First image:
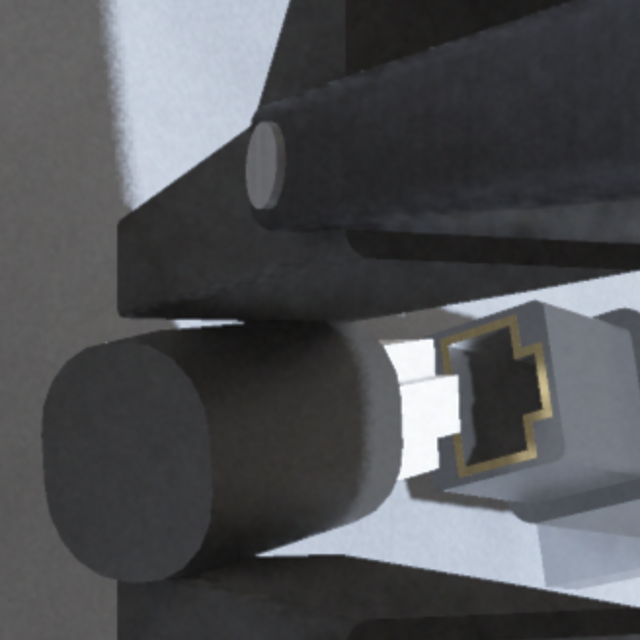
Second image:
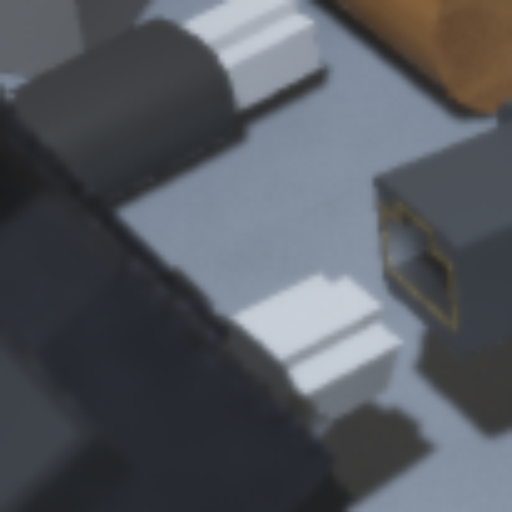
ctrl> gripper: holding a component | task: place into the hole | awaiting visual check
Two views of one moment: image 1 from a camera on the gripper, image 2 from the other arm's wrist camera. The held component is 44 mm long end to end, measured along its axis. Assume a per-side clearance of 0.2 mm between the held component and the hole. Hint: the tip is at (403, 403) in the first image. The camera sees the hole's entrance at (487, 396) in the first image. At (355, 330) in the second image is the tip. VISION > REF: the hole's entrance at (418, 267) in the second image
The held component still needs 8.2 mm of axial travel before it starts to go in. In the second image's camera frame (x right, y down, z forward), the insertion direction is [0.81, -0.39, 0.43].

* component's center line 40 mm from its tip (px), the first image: (154, 456)
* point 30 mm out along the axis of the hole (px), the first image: (275, 348)
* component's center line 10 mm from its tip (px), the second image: (282, 369)
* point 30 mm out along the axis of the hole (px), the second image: (150, 381)
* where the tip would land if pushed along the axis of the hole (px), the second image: (425, 300)
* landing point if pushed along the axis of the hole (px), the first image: (455, 414)

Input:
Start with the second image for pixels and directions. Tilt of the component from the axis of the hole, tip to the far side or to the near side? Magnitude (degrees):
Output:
far side, 16.5°

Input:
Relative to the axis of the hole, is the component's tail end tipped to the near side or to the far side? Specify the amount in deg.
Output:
near side, 16.5°

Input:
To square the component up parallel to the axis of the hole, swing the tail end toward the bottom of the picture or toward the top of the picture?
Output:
up

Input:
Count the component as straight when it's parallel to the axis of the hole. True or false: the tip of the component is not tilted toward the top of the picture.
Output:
False

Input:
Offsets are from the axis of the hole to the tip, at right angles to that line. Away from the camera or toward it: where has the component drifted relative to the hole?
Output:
Away from it

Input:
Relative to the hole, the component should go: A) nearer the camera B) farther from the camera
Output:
A

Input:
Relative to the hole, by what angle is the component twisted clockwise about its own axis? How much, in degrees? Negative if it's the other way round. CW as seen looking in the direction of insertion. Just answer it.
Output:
+14.0

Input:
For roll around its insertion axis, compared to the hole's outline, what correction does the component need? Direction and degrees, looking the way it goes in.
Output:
Counterclockwise 14.0°
